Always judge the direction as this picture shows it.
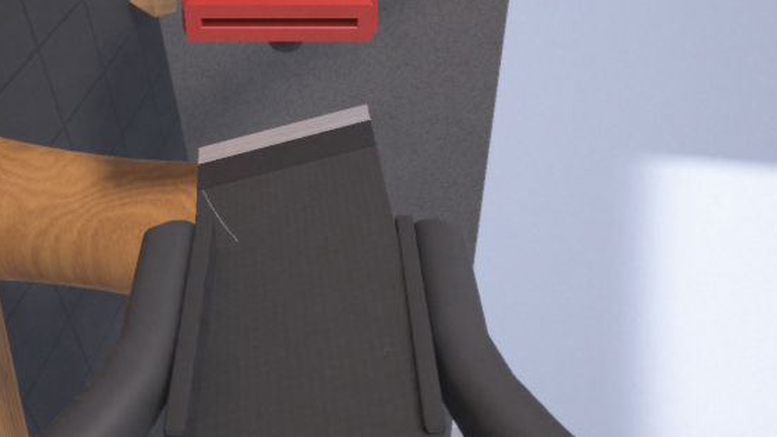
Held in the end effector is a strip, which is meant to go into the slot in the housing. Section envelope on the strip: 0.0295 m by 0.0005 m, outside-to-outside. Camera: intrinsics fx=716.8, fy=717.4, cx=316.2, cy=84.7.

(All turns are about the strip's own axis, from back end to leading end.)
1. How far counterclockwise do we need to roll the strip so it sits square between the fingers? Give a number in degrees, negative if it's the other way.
-15
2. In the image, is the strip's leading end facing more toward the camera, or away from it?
away
